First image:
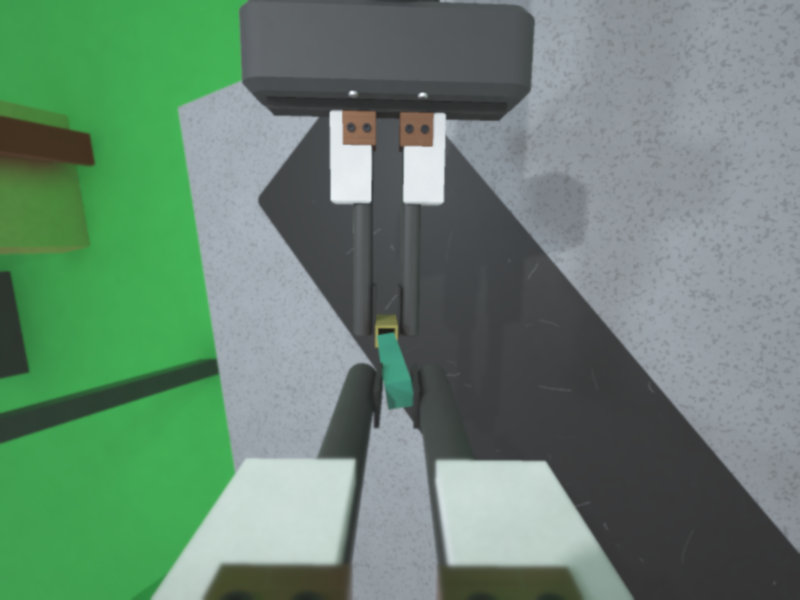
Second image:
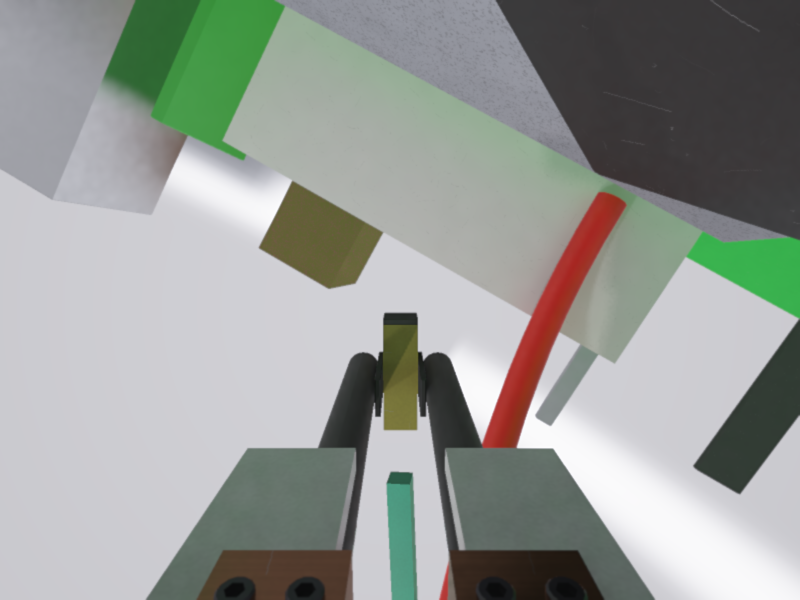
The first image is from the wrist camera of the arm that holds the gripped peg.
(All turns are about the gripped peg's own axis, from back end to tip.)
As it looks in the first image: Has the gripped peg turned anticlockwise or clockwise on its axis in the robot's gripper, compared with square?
Anticlockwise
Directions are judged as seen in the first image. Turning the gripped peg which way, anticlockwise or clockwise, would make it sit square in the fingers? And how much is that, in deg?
9° clockwise
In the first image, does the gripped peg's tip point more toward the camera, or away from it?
Away
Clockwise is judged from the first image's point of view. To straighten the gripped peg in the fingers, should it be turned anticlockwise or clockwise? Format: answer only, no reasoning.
Clockwise
